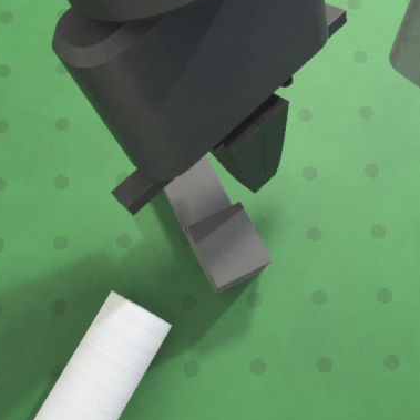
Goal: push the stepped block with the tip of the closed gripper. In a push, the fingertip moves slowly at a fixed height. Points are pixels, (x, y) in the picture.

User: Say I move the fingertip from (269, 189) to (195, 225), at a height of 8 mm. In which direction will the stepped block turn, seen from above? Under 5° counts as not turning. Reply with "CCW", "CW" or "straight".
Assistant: CCW
